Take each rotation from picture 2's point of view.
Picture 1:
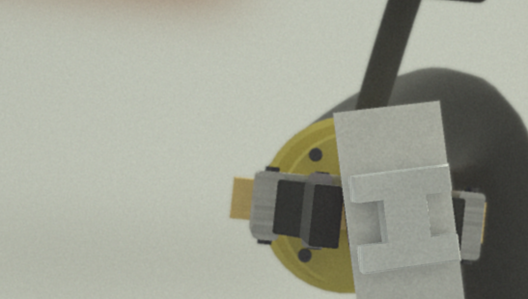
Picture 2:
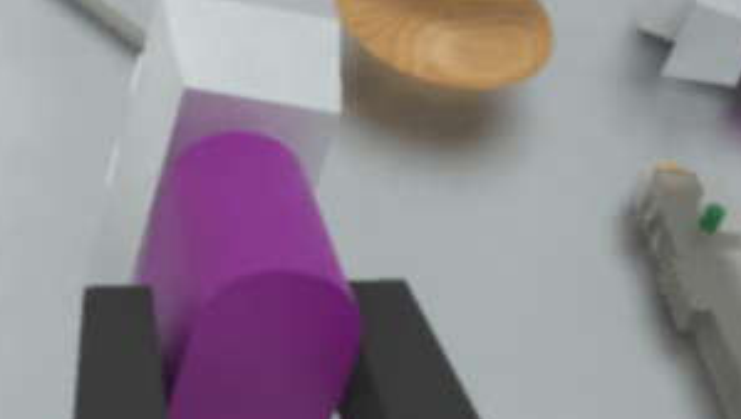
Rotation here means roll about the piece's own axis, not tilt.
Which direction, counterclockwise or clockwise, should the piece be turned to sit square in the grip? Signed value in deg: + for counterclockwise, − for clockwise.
13
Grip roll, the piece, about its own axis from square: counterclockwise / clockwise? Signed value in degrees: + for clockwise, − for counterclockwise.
13
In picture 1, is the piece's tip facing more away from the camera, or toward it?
toward
